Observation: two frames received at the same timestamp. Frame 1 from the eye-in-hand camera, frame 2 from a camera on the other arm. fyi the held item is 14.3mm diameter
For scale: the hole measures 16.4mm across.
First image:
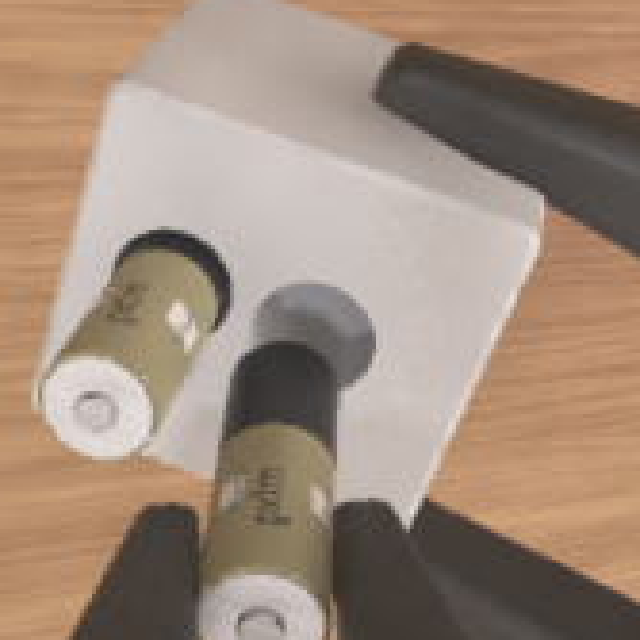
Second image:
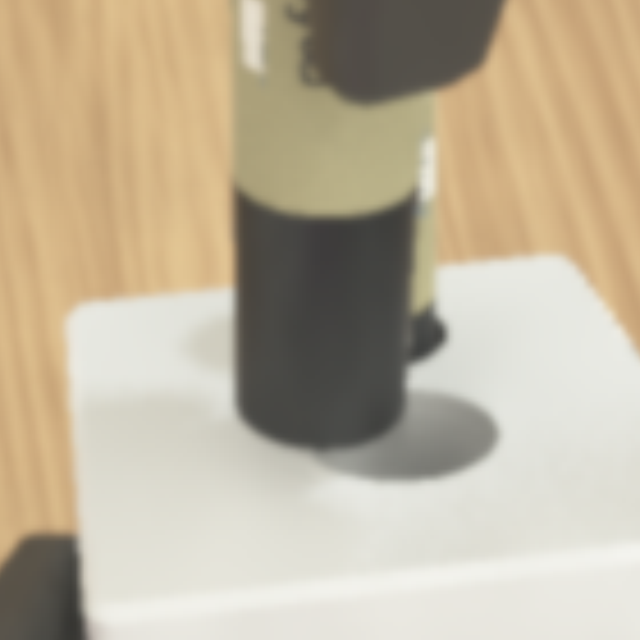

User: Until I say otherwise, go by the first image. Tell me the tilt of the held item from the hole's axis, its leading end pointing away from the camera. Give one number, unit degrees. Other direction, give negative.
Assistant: 3
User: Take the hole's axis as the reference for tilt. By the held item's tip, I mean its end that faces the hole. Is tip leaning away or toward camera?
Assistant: away
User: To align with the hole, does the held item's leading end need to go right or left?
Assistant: right
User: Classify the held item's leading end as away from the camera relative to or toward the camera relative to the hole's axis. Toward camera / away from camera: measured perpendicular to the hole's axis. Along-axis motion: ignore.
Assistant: away
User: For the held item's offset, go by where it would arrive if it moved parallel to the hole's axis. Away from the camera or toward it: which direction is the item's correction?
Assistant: Toward the camera.
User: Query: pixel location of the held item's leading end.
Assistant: [283, 387]
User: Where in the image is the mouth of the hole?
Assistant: [312, 339]
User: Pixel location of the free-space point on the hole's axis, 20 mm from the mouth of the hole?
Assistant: [282, 415]
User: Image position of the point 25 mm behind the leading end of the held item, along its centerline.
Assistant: [273, 491]
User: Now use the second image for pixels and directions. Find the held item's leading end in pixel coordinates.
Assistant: [319, 403]
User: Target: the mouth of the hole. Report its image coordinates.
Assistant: [400, 433]
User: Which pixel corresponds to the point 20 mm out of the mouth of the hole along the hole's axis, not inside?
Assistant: [396, 206]
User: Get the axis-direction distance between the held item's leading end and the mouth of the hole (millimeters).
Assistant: 3
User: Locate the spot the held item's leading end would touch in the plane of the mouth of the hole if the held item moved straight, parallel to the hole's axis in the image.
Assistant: [321, 435]
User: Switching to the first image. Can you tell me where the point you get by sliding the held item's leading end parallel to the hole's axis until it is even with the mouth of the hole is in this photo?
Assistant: [288, 377]
